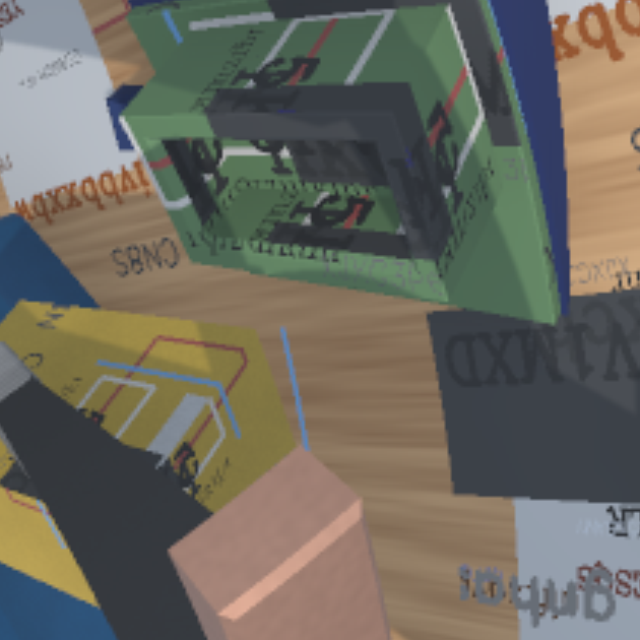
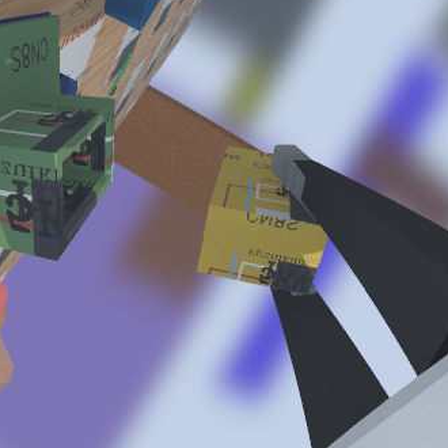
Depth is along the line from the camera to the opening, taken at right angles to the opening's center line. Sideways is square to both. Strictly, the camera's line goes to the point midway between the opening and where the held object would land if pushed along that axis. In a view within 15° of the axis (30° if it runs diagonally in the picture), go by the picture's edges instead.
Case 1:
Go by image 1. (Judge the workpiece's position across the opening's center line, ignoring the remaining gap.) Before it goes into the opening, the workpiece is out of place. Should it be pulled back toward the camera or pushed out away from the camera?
Pushed out

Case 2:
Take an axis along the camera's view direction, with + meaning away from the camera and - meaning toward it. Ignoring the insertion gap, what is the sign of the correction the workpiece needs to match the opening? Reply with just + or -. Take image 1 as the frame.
+

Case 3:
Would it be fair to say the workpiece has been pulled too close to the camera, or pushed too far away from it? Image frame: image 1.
pulled

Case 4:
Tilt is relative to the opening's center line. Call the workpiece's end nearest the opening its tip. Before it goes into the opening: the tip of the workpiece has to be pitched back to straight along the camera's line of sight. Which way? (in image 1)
Toward the lens
